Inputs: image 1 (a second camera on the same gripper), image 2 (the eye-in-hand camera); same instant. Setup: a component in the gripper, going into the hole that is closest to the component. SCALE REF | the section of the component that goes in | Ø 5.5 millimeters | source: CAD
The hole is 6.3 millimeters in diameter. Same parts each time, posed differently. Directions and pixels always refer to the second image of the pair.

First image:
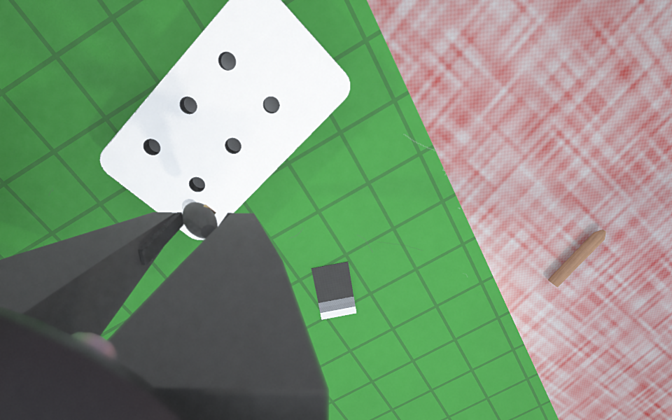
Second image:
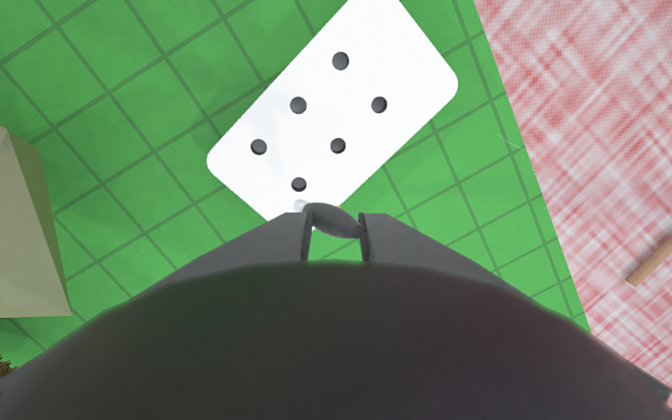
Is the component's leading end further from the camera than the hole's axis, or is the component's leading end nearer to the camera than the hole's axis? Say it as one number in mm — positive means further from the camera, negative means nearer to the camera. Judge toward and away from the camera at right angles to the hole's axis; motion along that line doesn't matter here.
4
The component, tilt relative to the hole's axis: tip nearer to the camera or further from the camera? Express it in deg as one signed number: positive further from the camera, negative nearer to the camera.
8
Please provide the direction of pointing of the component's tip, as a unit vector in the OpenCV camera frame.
[-0.46, -0.20, 0.87]
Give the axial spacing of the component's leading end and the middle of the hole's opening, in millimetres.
13

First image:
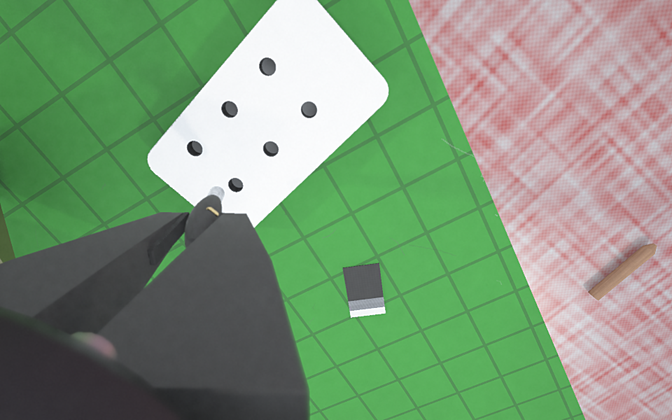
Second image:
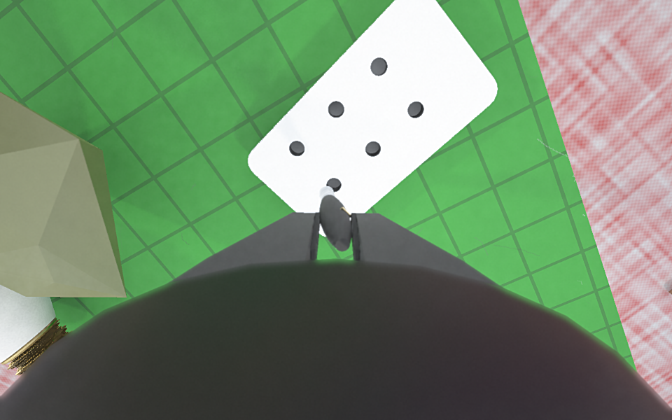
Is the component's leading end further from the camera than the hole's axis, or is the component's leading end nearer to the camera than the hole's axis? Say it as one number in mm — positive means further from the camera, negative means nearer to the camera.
-2
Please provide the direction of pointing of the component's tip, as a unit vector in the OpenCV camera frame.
[-0.13, -0.40, 0.91]
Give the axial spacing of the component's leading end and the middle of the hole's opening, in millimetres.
15

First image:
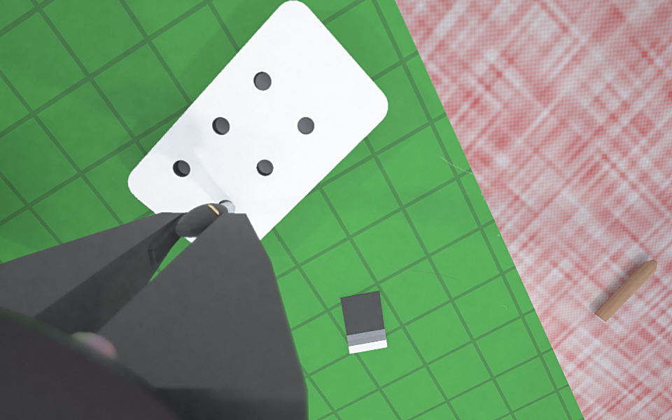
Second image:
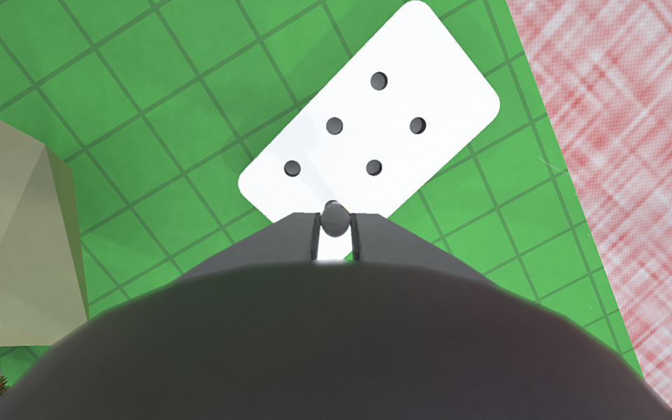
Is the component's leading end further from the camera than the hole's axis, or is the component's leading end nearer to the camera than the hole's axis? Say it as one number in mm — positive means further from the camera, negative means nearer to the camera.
0
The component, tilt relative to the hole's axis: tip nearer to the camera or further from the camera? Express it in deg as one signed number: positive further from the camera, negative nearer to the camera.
9
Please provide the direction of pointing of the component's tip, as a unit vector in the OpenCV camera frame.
[0.01, -0.16, 0.99]
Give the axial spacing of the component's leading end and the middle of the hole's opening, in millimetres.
1
